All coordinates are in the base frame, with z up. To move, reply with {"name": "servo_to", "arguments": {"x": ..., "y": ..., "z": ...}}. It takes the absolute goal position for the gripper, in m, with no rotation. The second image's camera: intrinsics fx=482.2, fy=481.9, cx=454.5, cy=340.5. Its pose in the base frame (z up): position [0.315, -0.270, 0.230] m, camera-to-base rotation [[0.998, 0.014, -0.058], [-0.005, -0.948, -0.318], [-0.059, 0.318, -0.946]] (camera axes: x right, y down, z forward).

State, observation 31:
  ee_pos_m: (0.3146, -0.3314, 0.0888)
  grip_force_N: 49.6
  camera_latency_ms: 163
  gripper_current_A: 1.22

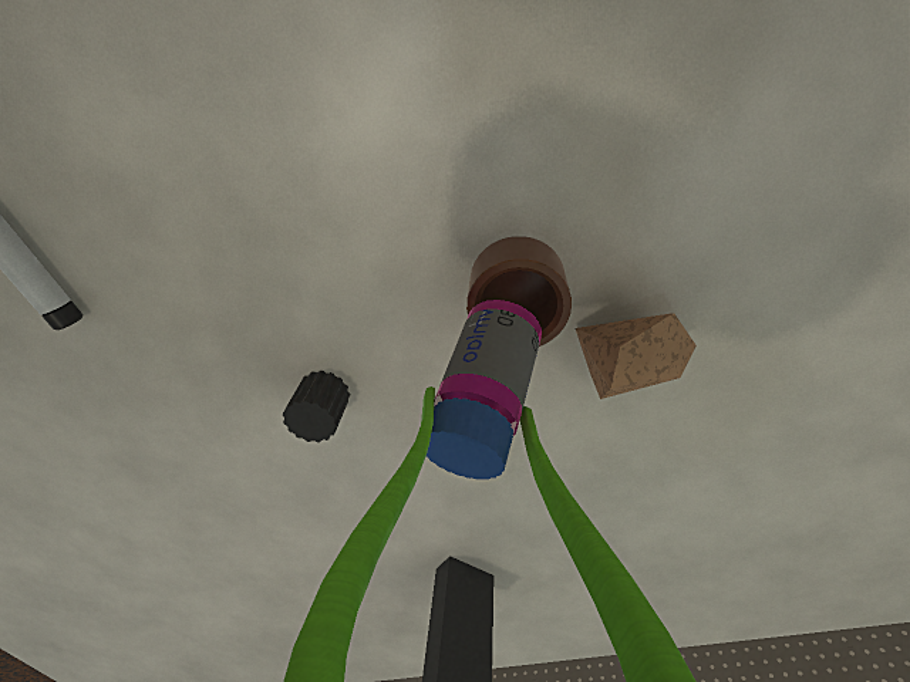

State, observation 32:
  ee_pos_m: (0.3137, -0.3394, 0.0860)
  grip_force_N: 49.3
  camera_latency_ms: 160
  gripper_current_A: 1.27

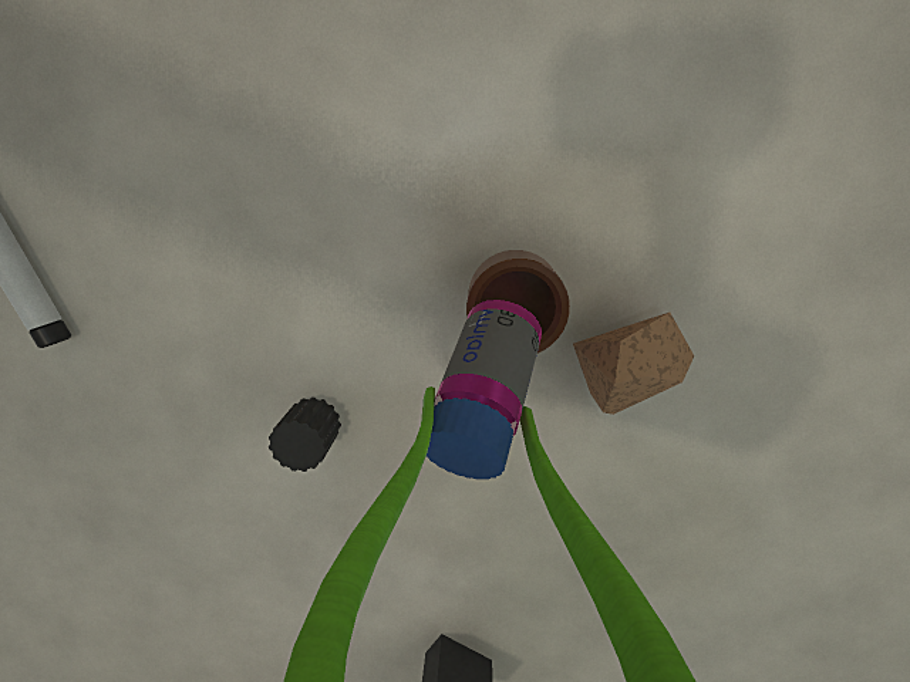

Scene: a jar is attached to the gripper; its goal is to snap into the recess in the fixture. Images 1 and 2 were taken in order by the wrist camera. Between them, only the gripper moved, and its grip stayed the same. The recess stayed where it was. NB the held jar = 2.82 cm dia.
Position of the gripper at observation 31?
(0.3146, -0.3314, 0.0888)
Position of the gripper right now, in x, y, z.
(0.3137, -0.3394, 0.0860)
